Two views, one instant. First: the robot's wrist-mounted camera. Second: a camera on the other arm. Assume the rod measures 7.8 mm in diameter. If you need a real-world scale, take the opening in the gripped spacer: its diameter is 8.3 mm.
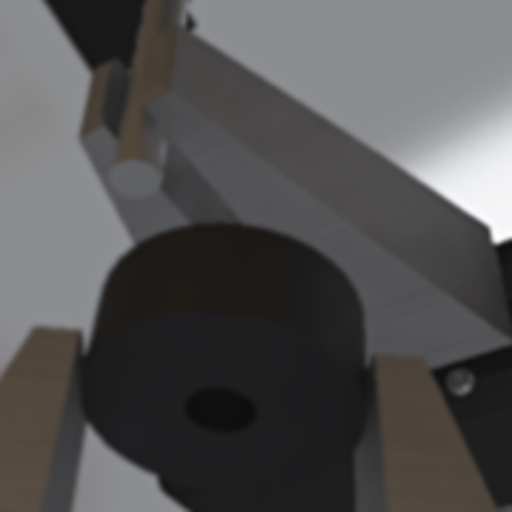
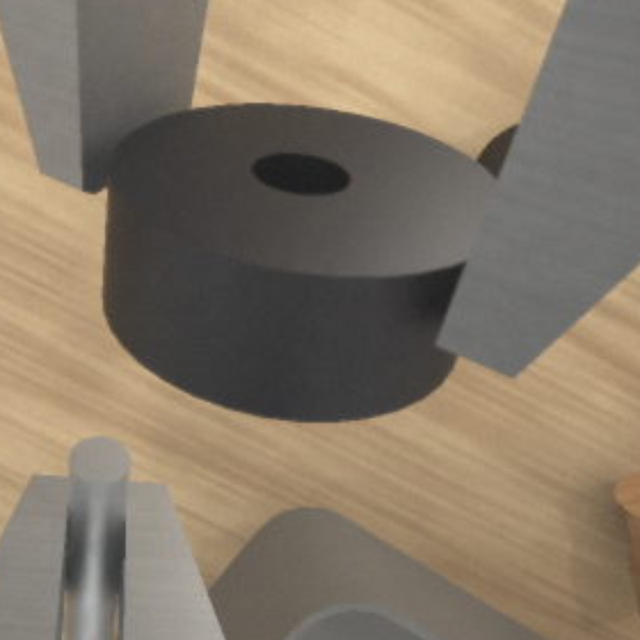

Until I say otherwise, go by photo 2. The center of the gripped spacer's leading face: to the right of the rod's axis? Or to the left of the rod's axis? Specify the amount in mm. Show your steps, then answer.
Leading end at [272, 307], rod at [99, 459]
Gap along the axis ≈ 29.4 mm
Pushed straight on, it lands at [229, 500]
Its miss has a component of 134.1 px to the right
Scale that way ≈ 8.29 px/mm
Offset = 134.1 / 8.29 = 16.2 mm
=> right, 16.2 mm
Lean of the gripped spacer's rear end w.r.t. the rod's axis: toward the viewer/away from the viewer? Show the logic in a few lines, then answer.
If it were straight, the gripped spacer would be seen about 53° from end-on
It's seen about 57° from end-on
Its rear end leans 57 - 53 = 4° away from the viewer, so its leading end points toward the viewer
=> away
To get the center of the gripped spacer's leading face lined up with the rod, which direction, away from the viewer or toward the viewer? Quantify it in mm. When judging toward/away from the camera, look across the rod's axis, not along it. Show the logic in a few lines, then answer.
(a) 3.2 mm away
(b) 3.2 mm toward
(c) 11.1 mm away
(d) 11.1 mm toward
Photo 2: leading end at [272, 307], rod at [99, 459]
Photo 1: leading end at [230, 318], rod at [135, 179]
Let g be the gap along the axis, d the offset away from photo 2's camera, and s the offset to the right in photo 2
s ≈ 16.2 mm
In photo 2 it looks 15.5 mm out along the axis: 0.66 g + 0.75 d - 0.09 s = 15.5
In photo 1 it looks 14.9 mm out along the axis: 0.69 g - 0.57 d - 0.44 s = 14.9
Solving: g = 29.3 mm, d = -3.2 mm
=> a
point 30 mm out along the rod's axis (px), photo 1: [106, 338]
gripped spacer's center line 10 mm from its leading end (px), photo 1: [223, 382]
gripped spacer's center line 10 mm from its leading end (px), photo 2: [291, 215]
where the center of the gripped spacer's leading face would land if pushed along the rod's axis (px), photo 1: [241, 160]
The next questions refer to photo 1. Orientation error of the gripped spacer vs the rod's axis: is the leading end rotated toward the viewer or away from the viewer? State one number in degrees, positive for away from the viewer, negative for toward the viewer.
2
